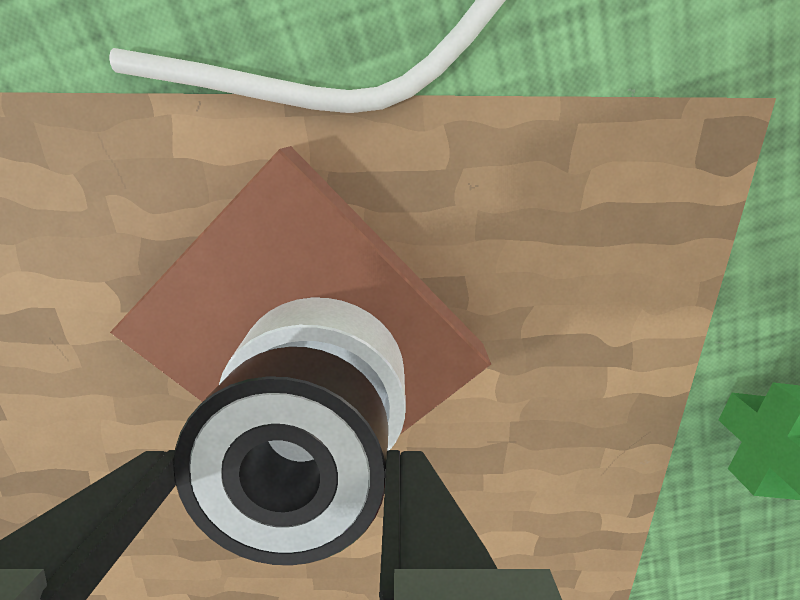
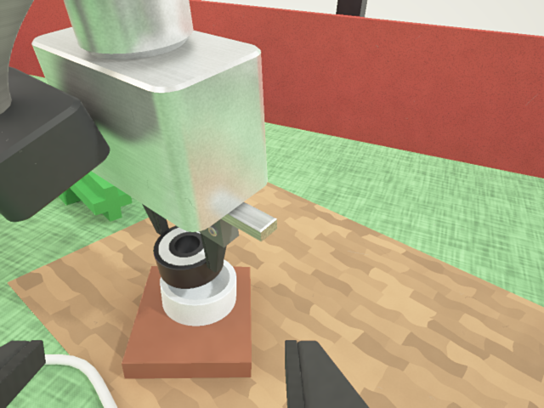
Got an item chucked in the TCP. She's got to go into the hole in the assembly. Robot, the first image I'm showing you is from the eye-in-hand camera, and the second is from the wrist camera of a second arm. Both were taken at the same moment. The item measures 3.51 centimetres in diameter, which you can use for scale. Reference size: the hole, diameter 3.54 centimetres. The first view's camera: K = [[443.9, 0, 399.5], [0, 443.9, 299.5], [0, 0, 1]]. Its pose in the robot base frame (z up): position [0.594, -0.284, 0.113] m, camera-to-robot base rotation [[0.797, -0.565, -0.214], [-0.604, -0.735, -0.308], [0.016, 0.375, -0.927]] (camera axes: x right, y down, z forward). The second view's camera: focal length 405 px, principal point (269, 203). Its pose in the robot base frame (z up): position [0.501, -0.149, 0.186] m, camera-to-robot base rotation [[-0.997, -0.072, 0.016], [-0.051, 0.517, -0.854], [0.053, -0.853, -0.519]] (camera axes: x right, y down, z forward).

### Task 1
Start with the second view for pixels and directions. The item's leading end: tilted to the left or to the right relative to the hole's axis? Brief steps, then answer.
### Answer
Leading end at (191, 263)
10 mm back along its center line: (188, 250)
If it were straight, that would be at (190, 248)
The difference has a component of 2.2 px to the left
At about 1.93 px/mm, that's 2.2 / 1.93 = 1.1 mm
Its back end leans asin(1.1 / 10) = 6° that way, so its leading end points to the right
Final answer: right
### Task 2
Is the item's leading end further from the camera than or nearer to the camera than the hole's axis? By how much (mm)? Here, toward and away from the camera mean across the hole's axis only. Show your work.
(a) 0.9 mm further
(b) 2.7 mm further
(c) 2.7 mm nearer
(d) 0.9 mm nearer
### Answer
The second view: leading end at (191, 263), hole at (198, 277)
The first view: leading end at (299, 431), hole at (312, 410)
Let g be the gap along the axis, d the offset away from the second view's camera, and s the offset to the right in the second view
s ≈ -3.3 mm
In the second view it looks 7.7 mm out along the axis: 0.75 g + 0.66 d + 0.01 s = 7.7
In the first view it looks -1.3 mm across the axis (right is positive): 0.93 d - 0.37 s = -1.3
Solving: g = 12.7 mm, d = -2.7 mm
Final answer: c
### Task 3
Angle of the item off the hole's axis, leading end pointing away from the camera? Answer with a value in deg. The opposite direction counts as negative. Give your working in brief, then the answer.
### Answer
Leading end at (191, 263)
10 mm back along its center line: (188, 250)
If it were straight, that would be at (190, 248)
The difference has a component of 1.3 px nearer to the camera
At about 1.16 px/mm, that's 1.3 / 1.16 = 1.1 mm
Its back end leans asin(1.1 / 10) = 6° that way, so its leading end points further from the camera
Final answer: +6
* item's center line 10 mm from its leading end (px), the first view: (286, 460)
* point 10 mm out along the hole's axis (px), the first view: (304, 439)
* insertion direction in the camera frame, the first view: [-0.02, -0.37, 0.93]
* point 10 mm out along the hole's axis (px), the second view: (197, 263)
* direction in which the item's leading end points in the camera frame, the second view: [0.04, 0.78, 0.63]
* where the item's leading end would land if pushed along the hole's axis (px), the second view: (192, 281)
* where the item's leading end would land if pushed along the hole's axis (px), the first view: (310, 394)
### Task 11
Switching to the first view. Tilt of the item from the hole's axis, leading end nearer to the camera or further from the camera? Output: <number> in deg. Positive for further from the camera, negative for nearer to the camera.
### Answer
+9
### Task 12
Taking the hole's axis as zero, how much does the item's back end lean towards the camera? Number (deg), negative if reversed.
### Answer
+9
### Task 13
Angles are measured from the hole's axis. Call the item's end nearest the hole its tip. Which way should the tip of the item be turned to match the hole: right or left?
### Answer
Left
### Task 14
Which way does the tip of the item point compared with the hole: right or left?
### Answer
Right
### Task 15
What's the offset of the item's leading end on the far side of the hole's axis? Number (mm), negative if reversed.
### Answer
-4.1
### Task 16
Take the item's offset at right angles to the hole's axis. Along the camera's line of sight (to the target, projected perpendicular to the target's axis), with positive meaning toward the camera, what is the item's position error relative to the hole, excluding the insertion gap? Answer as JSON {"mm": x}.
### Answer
{"mm": 4.1}
